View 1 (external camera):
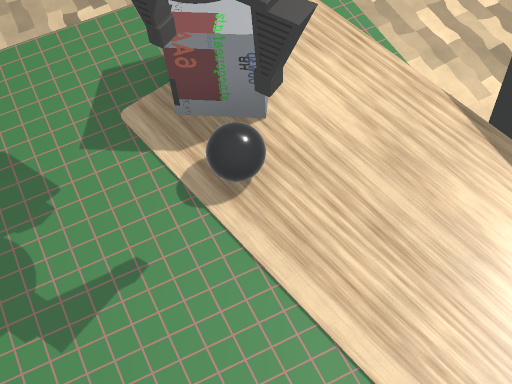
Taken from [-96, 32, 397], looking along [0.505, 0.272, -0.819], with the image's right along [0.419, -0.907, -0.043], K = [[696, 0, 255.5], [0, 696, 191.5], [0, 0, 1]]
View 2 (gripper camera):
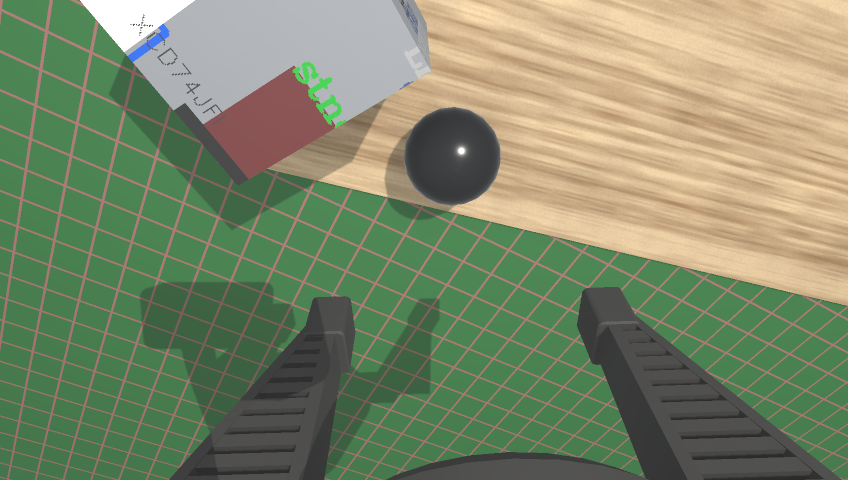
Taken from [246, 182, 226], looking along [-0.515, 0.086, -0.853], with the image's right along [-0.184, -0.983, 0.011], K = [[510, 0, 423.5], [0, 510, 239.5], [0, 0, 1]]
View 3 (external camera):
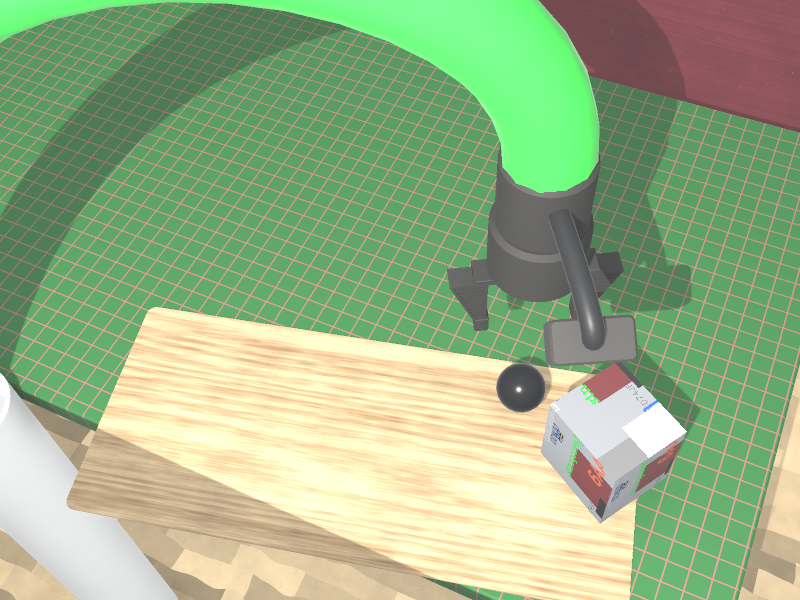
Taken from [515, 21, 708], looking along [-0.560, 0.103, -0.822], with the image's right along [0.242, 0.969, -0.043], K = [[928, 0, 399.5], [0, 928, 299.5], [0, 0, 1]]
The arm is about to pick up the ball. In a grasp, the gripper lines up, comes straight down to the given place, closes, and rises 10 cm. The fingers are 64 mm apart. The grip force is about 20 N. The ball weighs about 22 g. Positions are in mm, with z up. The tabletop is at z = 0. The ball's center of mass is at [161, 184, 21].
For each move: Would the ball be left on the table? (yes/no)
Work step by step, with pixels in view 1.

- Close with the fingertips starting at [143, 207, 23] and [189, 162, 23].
Open fingertips: [194, 157] and [281, 129]
Their height above the table: 23 mm
Way in: clear.
The fingers overlap it by 18 mm from their tips.
Width at the pads: 40 mm
Once gripped, the pads press on it about 10° from head-on.
Weight: about 22 g
Center of mass: [235, 151], 4 mm horizontally from the middle of where it's gripped
The pads can hold that.
Answer: no
